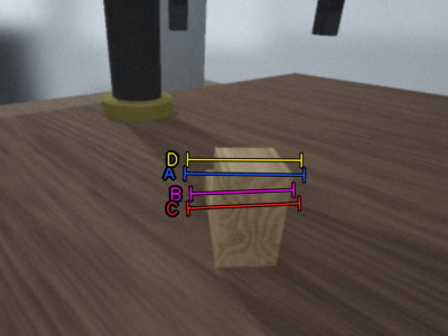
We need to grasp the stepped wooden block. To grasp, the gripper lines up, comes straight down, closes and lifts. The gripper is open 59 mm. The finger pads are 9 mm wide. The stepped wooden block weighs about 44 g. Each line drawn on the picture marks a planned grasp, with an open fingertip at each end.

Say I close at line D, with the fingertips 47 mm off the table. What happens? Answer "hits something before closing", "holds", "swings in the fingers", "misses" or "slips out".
holds
